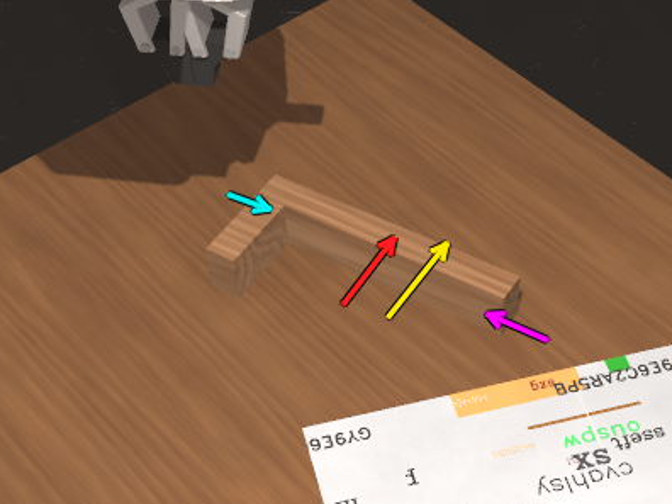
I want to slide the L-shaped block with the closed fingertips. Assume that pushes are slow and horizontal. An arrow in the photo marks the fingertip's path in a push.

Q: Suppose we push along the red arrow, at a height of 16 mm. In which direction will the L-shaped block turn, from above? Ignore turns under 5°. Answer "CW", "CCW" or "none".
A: CCW
